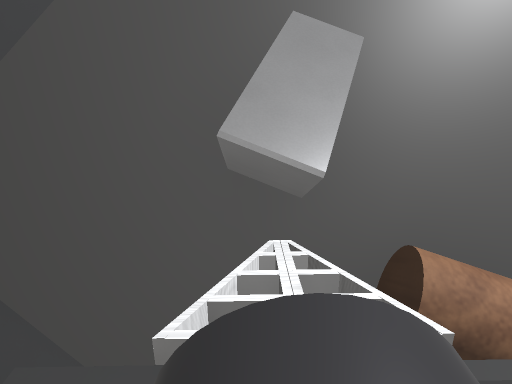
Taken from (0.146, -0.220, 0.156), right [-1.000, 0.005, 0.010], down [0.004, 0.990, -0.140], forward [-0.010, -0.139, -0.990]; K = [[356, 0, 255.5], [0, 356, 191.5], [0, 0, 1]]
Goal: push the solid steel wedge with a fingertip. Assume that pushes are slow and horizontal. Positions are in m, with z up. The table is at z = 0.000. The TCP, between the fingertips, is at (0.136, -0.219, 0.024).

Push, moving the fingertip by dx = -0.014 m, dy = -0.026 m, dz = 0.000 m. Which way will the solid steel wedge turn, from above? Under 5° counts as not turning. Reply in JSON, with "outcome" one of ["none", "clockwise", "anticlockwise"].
{"outcome": "anticlockwise"}
